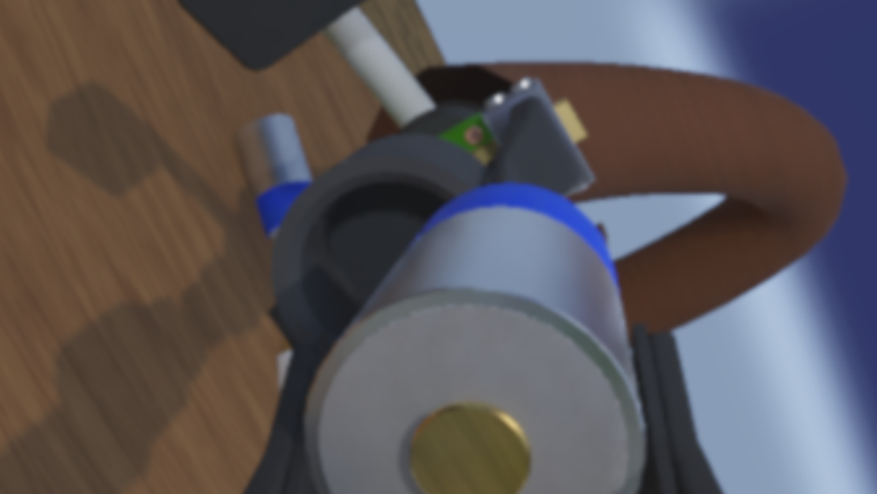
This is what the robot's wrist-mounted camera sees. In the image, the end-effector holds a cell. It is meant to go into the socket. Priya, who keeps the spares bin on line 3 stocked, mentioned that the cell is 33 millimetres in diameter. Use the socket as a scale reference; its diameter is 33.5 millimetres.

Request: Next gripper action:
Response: Swing the cell's back end 3° right, pivoting on its tip. Shift the cell 21.7 mm left and 2.7 mm down in the image. Then guide it straight in.
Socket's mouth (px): [389, 276]
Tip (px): [510, 286]
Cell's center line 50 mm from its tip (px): [481, 410]
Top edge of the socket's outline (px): [386, 183]
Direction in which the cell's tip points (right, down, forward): [0.09, -0.35, 0.93]
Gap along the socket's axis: 16.3 mm
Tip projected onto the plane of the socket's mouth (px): [511, 261]
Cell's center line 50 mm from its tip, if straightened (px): [508, 410]
